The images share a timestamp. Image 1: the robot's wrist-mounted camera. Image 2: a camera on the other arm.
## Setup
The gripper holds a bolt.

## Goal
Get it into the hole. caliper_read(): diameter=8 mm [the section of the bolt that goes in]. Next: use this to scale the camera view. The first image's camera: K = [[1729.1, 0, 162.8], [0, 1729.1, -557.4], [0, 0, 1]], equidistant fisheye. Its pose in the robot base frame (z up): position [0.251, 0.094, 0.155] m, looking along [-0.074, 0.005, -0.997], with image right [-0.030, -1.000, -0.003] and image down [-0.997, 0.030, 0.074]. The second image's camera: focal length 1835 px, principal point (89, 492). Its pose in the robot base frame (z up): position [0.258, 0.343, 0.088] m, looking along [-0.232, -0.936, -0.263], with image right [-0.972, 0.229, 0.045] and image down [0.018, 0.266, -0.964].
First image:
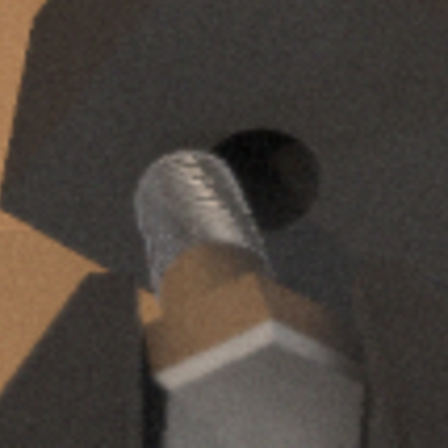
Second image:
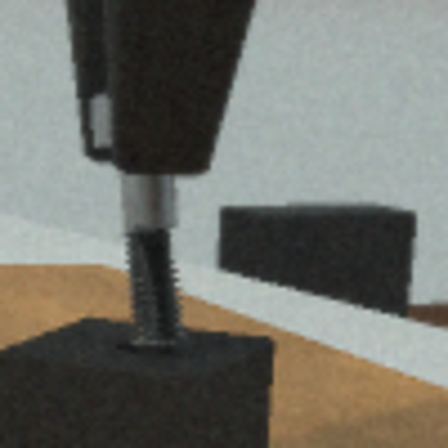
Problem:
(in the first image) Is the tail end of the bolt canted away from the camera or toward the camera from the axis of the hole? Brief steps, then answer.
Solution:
Tip at (186, 196)
30 mm back along its center line: (248, 390)
If it were straight, that would be at (191, 433)
The difference has a component of 36.6 px toward the camera
At about 13.09 px/mm, that's 36.6 / 13.09 = 2.8 mm
Its tail end leans asin(2.8 / 30) = 5° that way, so its tip points away from the camera
Answer: Toward
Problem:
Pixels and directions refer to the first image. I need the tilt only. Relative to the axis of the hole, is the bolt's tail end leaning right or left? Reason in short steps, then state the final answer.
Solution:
Tip at (186, 196)
30 mm back along its center line: (248, 390)
If it were straight, that would be at (191, 433)
The difference has a component of 60.1 px right
At about 17.14 px/mm, that's 60.1 / 17.14 = 3.5 mm
Its tail end leans asin(3.5 / 30) = 7° that way, so its tip points left
Answer: Right
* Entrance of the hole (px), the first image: (259, 181)
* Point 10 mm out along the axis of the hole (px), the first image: (266, 247)
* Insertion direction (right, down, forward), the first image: [0.00, -0.07, 1.00]
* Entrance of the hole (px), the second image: (147, 348)
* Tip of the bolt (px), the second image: (159, 344)
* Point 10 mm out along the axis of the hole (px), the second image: (151, 280)
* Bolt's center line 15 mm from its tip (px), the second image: (151, 238)
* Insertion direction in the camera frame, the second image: [-0.04, 0.96, 0.26]
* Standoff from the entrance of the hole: 1.7 mm
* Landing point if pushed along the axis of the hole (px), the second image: (158, 355)
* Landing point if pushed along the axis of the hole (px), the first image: (186, 185)
